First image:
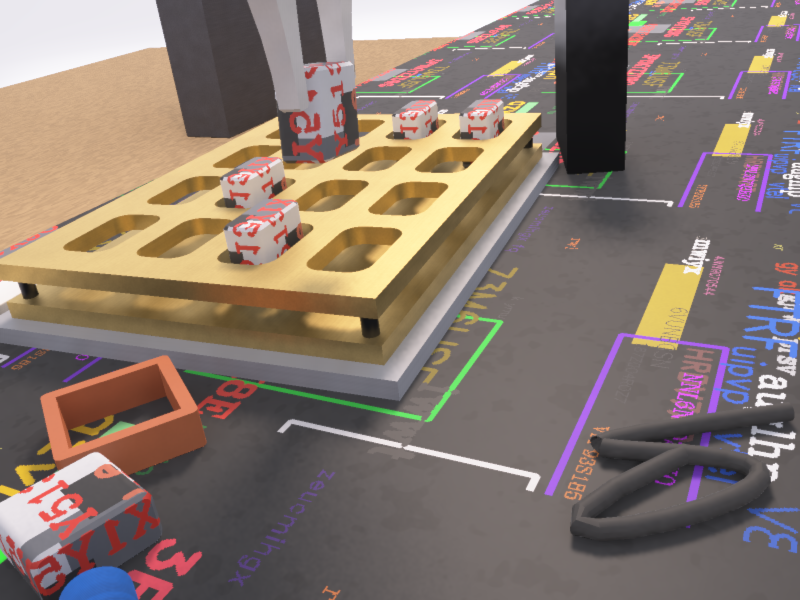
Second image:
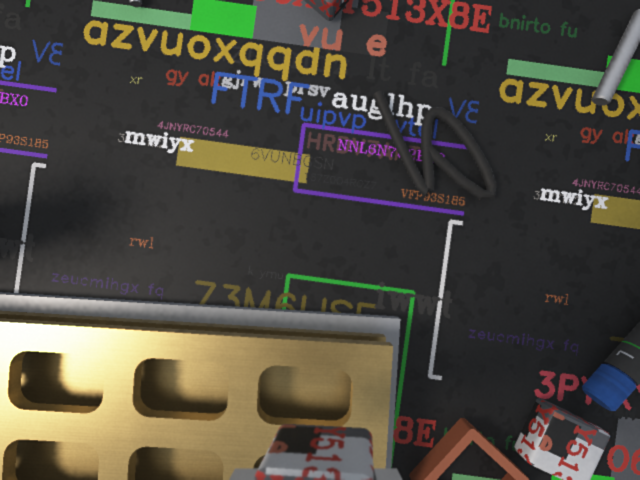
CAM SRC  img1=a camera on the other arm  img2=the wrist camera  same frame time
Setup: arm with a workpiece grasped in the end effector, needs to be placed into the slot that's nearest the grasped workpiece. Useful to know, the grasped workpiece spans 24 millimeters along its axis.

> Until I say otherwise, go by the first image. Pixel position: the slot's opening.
(355, 247)
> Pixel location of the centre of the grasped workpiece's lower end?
(322, 155)
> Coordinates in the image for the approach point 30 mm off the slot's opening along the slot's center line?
(341, 149)
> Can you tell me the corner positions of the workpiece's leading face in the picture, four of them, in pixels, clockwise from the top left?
(284, 163), (322, 148), (358, 148), (323, 163)
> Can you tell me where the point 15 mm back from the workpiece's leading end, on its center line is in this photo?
(317, 99)
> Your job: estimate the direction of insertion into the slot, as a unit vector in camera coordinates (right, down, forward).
[0.10, 0.89, 0.45]
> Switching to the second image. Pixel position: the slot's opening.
(304, 396)
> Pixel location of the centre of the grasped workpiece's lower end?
(324, 448)
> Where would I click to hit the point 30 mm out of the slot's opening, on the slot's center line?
(301, 437)
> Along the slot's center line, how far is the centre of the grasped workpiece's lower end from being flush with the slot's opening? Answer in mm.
30.1 mm
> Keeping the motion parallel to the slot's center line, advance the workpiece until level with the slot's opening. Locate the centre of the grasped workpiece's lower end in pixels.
(323, 405)
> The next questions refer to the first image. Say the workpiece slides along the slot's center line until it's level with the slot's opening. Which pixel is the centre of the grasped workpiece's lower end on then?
(338, 256)
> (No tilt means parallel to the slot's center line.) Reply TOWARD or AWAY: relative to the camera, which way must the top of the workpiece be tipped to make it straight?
TOWARD
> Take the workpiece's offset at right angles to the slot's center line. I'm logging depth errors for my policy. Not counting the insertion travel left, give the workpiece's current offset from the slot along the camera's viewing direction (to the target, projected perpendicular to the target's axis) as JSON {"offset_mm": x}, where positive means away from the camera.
{"offset_mm": -4.5}
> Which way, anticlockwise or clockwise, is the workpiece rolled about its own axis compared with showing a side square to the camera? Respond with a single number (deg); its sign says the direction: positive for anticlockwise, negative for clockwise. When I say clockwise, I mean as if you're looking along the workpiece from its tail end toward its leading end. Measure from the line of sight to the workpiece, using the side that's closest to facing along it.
-25
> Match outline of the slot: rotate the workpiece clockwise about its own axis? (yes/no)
yes
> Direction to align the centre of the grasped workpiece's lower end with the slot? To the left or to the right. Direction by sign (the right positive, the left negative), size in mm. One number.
5.4
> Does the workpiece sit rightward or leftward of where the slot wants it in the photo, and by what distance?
Leftward, 5.4 mm
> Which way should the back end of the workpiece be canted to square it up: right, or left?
It should be canted left.
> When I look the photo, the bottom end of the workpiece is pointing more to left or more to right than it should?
left
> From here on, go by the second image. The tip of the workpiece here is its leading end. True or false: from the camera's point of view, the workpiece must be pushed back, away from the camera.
False
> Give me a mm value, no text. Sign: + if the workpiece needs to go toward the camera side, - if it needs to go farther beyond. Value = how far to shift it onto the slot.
2.8
